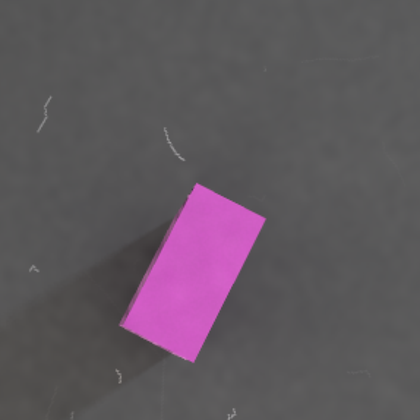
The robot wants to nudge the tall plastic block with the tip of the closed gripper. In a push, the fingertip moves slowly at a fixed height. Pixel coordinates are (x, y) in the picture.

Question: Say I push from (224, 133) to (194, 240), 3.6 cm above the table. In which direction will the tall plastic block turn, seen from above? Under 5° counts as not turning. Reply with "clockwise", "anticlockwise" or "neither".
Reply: neither

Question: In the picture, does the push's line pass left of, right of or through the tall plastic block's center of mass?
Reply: Through it

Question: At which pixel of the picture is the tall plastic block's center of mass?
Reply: (182, 278)
